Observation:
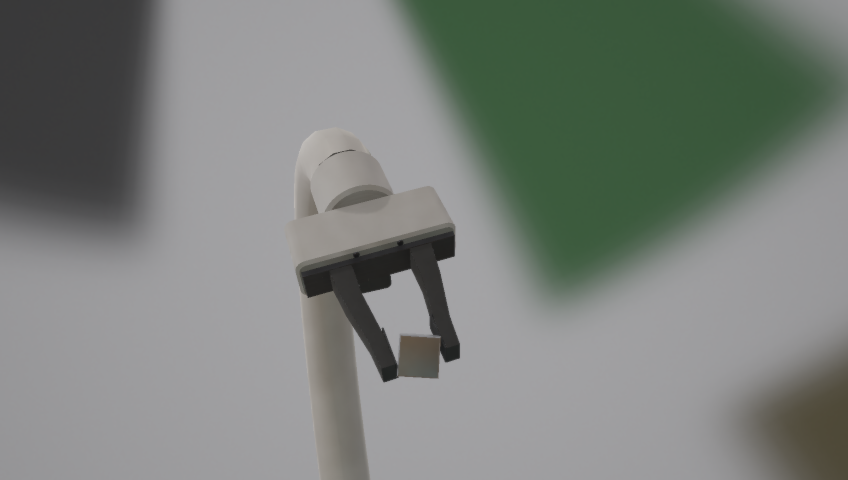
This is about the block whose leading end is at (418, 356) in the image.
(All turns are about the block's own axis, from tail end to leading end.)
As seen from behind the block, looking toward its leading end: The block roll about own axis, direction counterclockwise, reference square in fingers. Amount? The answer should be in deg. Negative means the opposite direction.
+20
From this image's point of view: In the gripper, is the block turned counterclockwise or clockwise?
clockwise
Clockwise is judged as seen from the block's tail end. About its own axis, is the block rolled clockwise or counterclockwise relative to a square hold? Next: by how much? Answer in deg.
counterclockwise, 20°
